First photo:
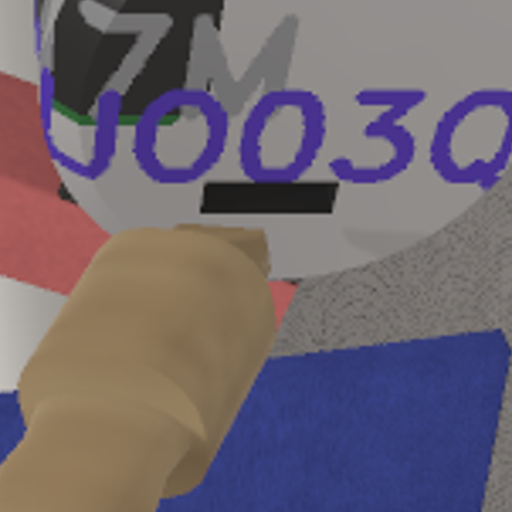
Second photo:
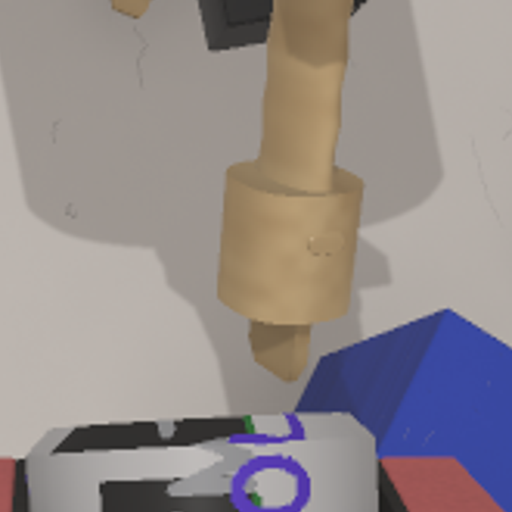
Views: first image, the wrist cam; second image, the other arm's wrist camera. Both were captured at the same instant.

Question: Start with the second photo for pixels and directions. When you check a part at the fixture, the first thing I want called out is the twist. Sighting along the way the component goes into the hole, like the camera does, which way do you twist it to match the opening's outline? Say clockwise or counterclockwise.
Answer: clockwise
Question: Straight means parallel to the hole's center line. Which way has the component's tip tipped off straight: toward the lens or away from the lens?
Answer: Away from the lens, by 26°.
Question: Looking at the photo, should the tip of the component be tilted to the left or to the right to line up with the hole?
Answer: To the right.
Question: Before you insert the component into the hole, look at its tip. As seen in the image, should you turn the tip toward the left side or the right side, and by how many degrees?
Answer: The right side, 8 degrees
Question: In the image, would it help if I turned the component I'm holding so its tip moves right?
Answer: Yes
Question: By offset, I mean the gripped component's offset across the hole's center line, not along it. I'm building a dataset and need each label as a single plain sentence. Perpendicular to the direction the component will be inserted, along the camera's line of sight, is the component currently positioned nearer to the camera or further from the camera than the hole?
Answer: It is positioned nearer to the camera.
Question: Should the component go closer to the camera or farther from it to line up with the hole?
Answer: Farther
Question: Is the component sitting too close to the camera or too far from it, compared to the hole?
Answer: Too close
